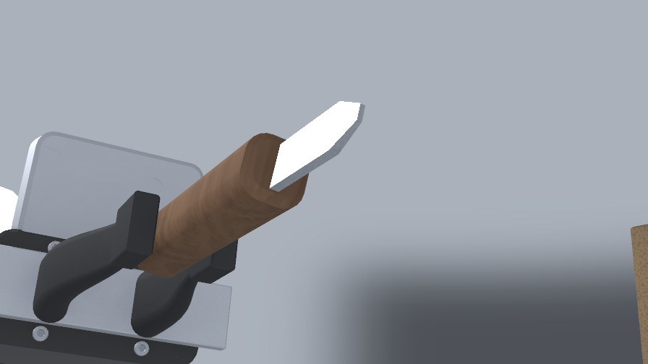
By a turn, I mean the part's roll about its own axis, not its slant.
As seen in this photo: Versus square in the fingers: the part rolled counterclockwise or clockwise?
clockwise

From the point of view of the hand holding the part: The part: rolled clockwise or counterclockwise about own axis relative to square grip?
counterclockwise

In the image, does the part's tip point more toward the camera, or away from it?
toward

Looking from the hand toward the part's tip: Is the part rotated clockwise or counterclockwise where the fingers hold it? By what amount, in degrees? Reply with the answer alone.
8° counterclockwise
